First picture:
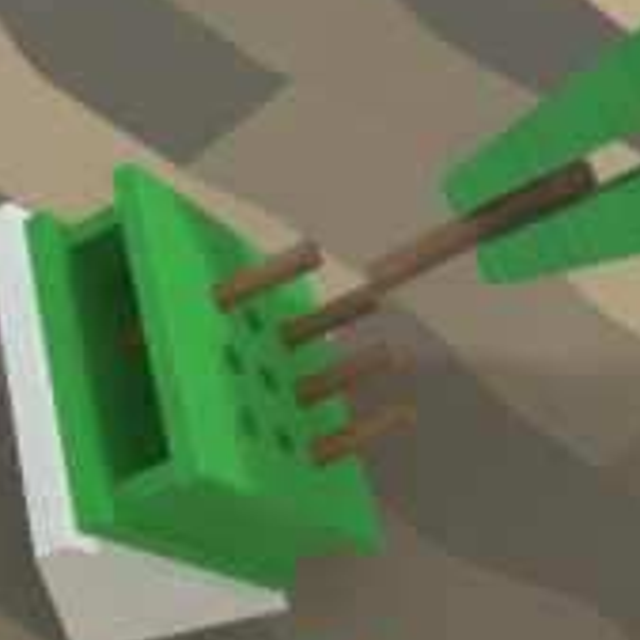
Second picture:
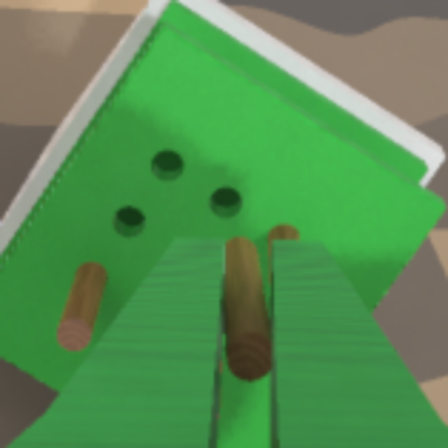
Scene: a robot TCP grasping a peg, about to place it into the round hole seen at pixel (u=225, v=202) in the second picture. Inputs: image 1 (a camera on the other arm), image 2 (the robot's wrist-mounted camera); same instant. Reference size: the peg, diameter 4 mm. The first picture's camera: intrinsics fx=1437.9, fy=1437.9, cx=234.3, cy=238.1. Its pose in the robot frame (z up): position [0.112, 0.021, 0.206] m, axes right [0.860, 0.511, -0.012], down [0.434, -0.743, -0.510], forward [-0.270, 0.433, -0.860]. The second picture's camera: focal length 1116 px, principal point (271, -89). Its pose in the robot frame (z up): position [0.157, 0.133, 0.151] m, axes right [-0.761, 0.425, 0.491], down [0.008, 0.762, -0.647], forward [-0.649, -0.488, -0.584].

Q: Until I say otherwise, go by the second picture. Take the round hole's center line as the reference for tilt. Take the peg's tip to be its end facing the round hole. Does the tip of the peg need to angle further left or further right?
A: Further right
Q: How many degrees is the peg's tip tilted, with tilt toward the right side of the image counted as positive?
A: -2°
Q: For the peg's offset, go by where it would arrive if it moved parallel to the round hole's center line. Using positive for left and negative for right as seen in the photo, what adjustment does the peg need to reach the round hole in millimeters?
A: +1.7 mm
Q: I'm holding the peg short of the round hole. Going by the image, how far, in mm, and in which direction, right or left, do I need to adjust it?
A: 1.7 mm, left
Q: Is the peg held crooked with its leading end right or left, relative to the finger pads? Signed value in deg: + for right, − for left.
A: -3
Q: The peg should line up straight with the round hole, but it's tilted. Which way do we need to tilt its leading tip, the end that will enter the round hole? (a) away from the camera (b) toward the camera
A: b
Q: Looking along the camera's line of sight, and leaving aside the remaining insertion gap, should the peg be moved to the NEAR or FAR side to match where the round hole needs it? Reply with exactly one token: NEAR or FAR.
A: FAR
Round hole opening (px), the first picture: (233, 359)
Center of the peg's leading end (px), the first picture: (374, 279)
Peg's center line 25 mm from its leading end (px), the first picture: (555, 186)
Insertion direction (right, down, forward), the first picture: [-0.83, 0.42, 0.35]
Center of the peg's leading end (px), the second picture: (238, 255)
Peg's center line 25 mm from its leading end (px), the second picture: (248, 338)
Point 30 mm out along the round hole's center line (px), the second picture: (220, 316)
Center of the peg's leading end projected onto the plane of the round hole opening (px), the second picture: (239, 180)
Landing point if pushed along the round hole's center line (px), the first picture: (219, 353)
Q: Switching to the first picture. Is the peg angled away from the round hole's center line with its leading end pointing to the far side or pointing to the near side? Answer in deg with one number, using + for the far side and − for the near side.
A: 9
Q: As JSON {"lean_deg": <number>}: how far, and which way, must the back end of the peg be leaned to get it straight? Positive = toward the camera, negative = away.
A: {"lean_deg": -9}
